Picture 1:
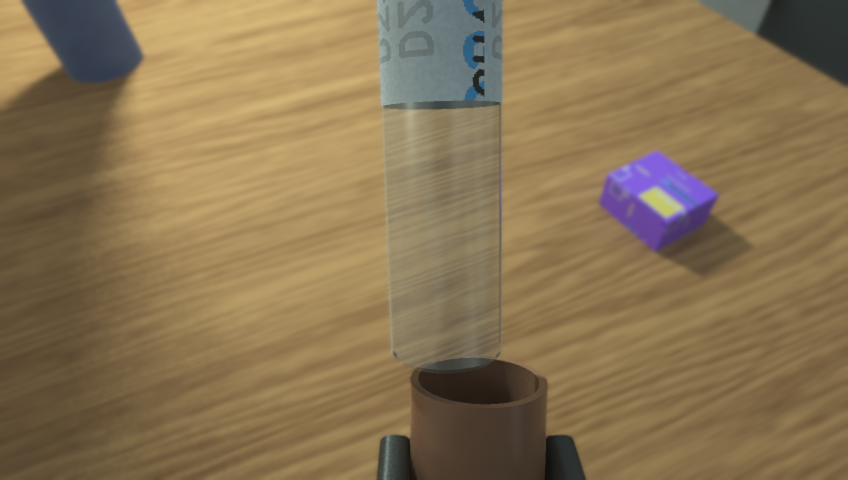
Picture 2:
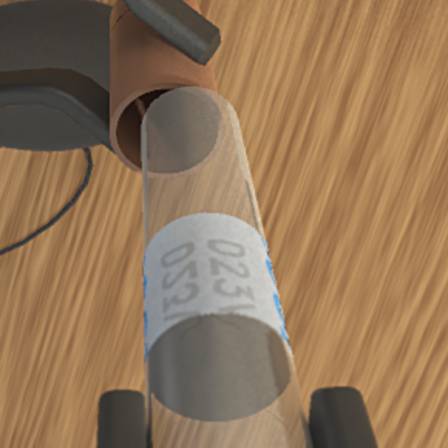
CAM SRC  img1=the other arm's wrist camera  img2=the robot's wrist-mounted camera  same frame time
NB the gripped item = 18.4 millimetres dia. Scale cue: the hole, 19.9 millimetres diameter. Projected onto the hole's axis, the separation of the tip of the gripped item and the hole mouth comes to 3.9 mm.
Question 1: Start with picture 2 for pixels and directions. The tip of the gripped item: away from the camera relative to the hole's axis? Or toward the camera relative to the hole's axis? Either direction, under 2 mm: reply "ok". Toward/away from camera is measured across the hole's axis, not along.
Toward

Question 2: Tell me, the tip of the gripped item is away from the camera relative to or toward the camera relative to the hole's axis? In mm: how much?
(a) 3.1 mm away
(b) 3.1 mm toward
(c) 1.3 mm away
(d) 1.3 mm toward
b

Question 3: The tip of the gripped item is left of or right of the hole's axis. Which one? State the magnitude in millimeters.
4.4 mm right

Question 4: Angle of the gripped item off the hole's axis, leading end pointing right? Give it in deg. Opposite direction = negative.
1

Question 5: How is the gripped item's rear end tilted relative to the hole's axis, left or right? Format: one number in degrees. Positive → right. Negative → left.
-1

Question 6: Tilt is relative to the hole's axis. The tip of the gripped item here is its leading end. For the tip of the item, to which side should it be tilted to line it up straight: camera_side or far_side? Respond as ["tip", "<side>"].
["tip", "camera_side"]

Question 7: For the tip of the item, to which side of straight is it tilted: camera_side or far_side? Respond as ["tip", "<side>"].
["tip", "far_side"]

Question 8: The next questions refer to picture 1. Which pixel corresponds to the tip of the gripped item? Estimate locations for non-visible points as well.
(446, 352)

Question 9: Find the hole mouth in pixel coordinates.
(478, 378)

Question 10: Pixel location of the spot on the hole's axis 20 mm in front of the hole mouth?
(480, 258)

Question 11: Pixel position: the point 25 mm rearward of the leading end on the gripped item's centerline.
(443, 203)

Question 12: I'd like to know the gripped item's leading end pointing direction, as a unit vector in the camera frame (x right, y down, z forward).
[0.03, 0.98, 0.18]

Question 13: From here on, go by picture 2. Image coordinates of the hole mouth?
(167, 132)

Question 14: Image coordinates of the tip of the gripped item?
(189, 127)

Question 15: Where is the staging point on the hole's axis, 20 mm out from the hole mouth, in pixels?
(173, 195)

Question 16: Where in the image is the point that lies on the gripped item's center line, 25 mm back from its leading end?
(199, 204)

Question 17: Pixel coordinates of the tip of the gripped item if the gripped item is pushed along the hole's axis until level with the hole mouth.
(188, 116)

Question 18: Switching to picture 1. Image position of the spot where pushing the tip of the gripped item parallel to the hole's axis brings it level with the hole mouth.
(446, 375)
